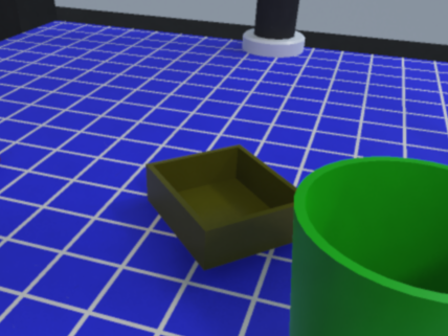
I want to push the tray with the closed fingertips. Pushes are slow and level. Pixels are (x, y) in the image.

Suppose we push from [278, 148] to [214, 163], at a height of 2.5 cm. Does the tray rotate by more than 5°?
Yes

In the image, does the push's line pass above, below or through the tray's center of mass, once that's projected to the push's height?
Above it
